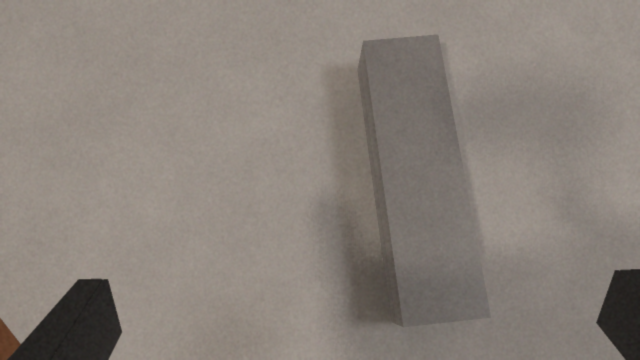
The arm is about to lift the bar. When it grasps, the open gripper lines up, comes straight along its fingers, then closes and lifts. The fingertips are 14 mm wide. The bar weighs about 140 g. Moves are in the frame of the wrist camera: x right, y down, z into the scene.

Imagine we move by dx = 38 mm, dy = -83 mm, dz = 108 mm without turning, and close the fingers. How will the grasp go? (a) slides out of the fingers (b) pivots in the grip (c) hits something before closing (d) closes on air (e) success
d
